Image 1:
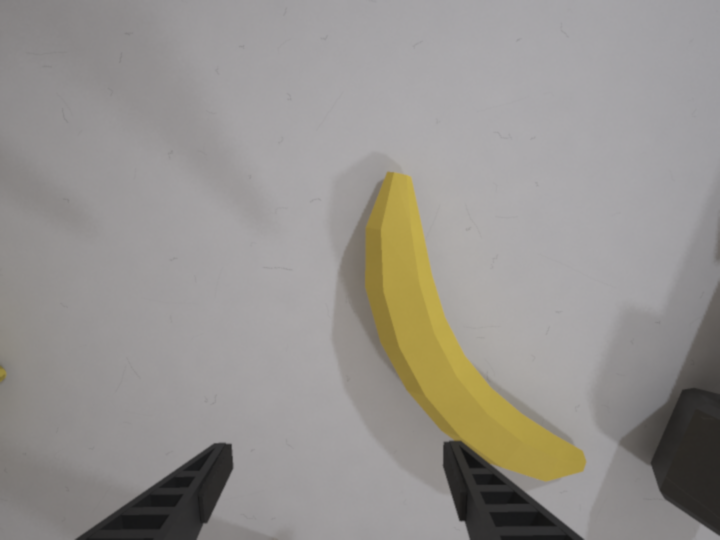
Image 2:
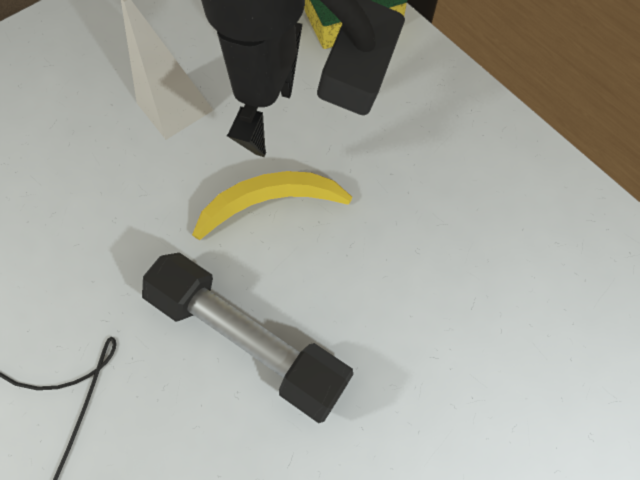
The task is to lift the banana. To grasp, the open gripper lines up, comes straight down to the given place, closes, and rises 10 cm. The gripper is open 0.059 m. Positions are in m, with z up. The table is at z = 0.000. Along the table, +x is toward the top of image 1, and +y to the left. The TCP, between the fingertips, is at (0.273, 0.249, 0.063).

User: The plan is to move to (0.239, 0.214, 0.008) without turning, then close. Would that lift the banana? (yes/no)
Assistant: no

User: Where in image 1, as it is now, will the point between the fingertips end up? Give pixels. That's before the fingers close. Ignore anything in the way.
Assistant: (428, 444)
